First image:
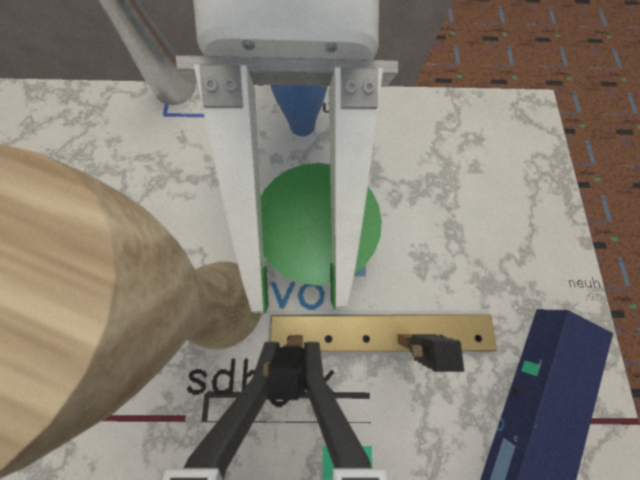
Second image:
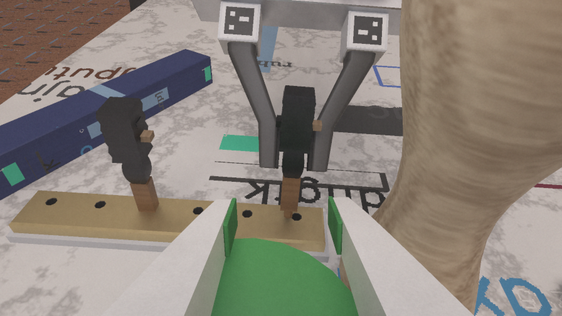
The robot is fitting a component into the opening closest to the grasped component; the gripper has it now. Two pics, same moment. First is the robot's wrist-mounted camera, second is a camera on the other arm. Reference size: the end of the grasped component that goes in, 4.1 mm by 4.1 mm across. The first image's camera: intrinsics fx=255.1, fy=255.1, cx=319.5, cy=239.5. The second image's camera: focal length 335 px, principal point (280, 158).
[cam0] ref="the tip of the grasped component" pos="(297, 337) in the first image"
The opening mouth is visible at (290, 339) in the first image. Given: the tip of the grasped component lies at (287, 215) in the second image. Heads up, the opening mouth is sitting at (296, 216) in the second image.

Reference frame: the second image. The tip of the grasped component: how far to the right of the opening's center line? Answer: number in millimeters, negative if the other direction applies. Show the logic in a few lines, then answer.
Tip at (287, 215), opening at (296, 216)
Gap along the axis ≈ 1.5 mm
Pushed straight in, it lands at (287, 217)
Its miss has a component of 8.6 px left
Scale that way ≈ 2.06 px/mm
Offset = 8.6 / 2.06 = 4.2 mm
Answer: -4.2
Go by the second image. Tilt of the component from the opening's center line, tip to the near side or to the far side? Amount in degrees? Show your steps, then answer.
If it were straight, the component would be seen about 41° from end-on
It's seen about 50° from end-on
Its tail end leans 50 - 41 = 9° to the far side, so its tip points to the near side
Answer: 9 deg to the near side
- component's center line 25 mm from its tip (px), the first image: (293, 351)
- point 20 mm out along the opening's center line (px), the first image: (287, 343)
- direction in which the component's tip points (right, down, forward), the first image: [0.00, 0.09, 1.00]
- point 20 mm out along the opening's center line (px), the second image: (299, 187)
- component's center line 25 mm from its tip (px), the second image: (292, 172)
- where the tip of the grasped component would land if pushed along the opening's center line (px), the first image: (297, 337)
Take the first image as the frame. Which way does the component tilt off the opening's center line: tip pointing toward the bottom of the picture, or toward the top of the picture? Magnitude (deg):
9 deg up
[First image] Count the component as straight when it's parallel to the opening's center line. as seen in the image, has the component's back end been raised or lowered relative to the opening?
it's been lowered.
